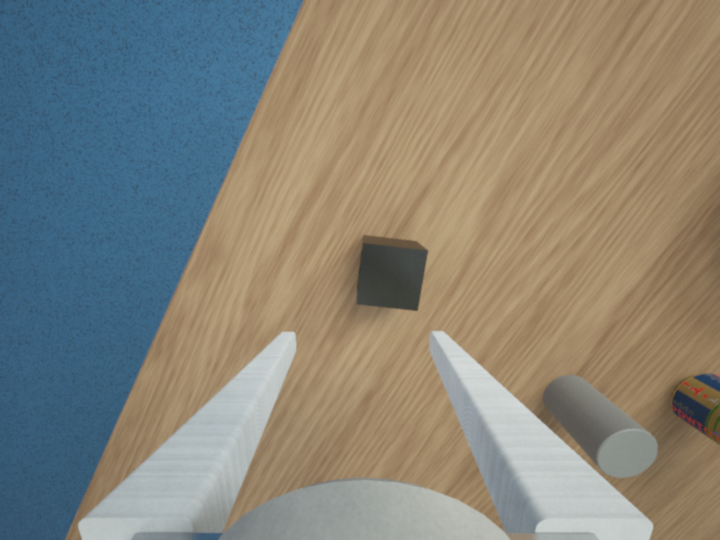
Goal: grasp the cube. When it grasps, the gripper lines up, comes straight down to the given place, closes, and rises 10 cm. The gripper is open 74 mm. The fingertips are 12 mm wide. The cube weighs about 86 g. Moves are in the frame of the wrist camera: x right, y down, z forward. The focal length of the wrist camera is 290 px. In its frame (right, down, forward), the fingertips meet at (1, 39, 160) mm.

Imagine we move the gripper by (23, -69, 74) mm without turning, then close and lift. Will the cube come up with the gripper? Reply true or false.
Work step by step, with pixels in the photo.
Open fingertips: (344, 233) and (436, 232)
Their height above the table: 12 mm
Way in: clear.
The fingers overlap it by 33 mm from their tips.
They meet a corner or a slope.
That's too steep for friction to hold.
Answer: false

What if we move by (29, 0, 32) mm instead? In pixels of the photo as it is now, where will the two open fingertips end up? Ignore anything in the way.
(350, 329) and (461, 328)

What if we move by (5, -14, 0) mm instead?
(304, 316) and (438, 315)

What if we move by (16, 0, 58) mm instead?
(334, 322) and (432, 321)

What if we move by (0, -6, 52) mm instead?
(311, 315) and (412, 315)
